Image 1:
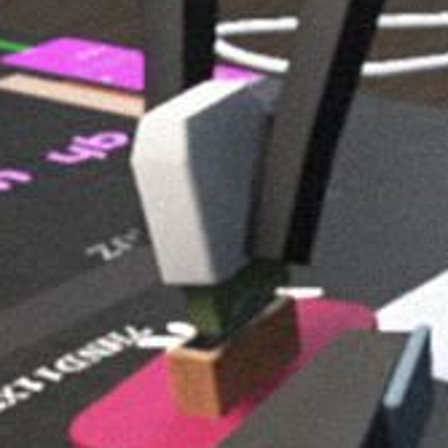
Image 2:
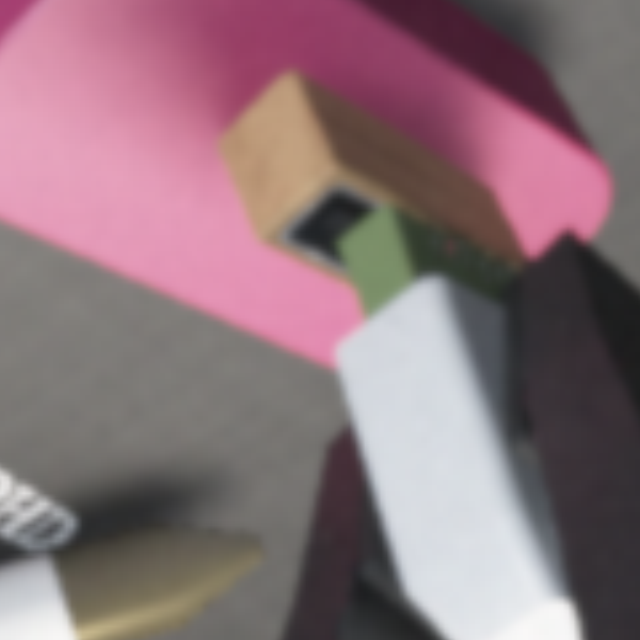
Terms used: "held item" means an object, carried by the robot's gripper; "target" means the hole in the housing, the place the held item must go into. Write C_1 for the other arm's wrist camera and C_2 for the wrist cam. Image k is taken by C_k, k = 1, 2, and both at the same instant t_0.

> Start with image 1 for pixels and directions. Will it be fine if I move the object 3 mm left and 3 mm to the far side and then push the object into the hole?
No. Tilt the object's back end 5° right and 3° to the near side, pivoting on its tip. Then make that move, and push it straight in.
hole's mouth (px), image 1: (232, 321)
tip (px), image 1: (244, 305)
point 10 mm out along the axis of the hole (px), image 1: (224, 270)
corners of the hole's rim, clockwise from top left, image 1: (177, 348), (253, 291), (283, 295), (209, 353)
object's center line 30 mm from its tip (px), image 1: (206, 145)
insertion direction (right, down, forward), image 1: [0.03, 0.88, 0.47]
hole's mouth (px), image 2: (406, 262)
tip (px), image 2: (457, 269)
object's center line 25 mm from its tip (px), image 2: (543, 512)
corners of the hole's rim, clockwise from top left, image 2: (282, 236), (336, 185), (519, 286), (469, 330)
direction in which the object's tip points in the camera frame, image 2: [-0.28, -0.78, 0.56]
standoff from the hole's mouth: 4 mm
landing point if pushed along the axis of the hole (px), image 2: (441, 238)
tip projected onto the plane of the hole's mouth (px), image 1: (247, 325)
